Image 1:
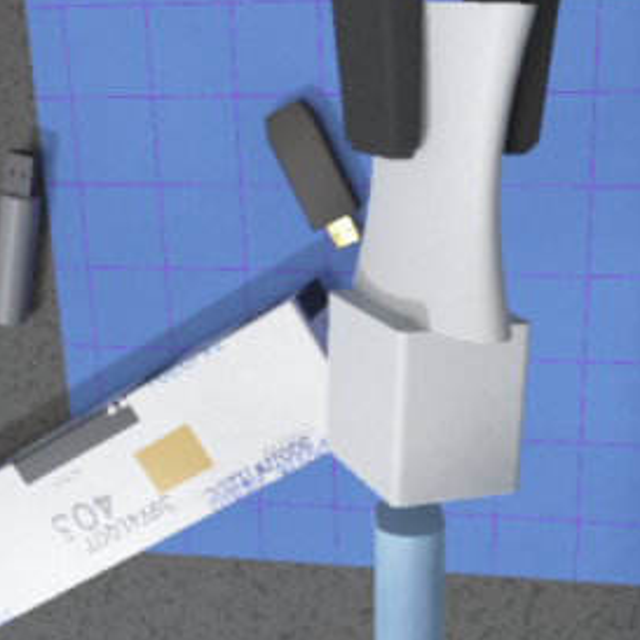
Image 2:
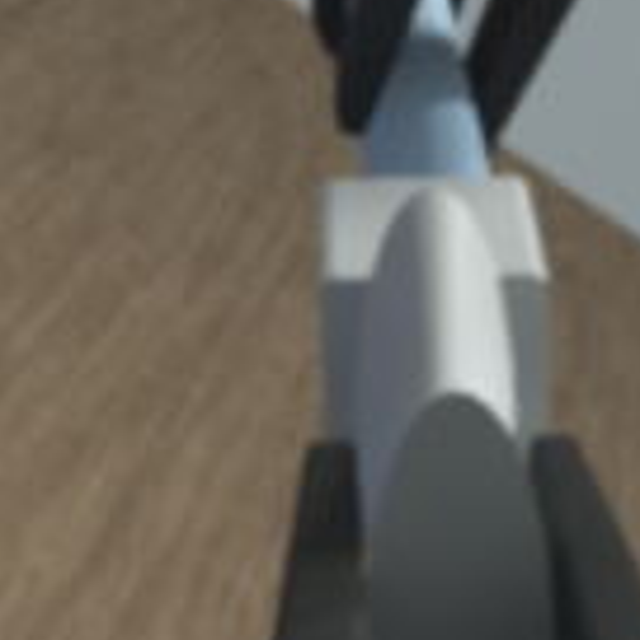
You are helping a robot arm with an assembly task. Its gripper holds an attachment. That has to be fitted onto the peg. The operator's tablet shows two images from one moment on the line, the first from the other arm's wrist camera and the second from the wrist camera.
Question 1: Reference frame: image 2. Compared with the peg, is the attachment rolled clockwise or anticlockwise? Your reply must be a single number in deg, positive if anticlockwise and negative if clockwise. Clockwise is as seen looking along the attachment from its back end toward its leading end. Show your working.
Across its leading end, its midline runs from [322, 304] to [526, 300]
Matched to the peg, that would run from [328, 269] to [519, 334]
So it's rolled about 21° anticlockwise
Answer: 21

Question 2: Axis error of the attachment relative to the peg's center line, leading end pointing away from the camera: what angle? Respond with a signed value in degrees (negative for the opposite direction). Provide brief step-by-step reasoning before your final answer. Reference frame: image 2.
If it were straight, the attachment would be seen about 26° from end-on
It's seen about 23° from end-on
Its back end leans 26 - 23 = 3° nearer to the camera, so its leading end points further from the camera
Answer: 3

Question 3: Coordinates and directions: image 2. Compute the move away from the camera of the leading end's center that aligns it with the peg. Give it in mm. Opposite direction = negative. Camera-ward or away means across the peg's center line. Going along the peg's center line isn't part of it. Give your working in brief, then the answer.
Image 2: leading end at [424, 302], peg at [439, 260]
Image 1: leading end at [418, 469], peg at [409, 516]
Let g be the gap along the axis, d the offset away from image 2's camera, and s the offset to the right in image 2
s ≈ -1.5 mm
In image 2 it looks 2.6 mm out along the axis: 0.42 g + 0.91 d + 0.01 s = 2.6
In image 1 it looks 4.8 mm out along the axis: 0.93 g + 0.31 d - 0.2 s = 4.8
Solving: g = 4.6 mm, d = 0.8 mm
Answer: -0.8

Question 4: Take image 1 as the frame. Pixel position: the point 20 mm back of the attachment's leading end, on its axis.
[427, 279]

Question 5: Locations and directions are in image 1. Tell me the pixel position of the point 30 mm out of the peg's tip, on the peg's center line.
[411, 225]

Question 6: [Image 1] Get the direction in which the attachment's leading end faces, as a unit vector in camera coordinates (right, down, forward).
[-0.03, 0.94, 0.34]

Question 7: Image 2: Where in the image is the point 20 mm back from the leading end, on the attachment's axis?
[437, 434]

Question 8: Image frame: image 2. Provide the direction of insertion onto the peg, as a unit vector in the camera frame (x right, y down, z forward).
[-0.02, -0.24, 0.97]

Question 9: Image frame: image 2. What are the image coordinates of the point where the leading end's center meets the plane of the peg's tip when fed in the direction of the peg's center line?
[419, 273]

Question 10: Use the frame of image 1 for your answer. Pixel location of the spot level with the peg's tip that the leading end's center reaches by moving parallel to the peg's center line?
[417, 510]
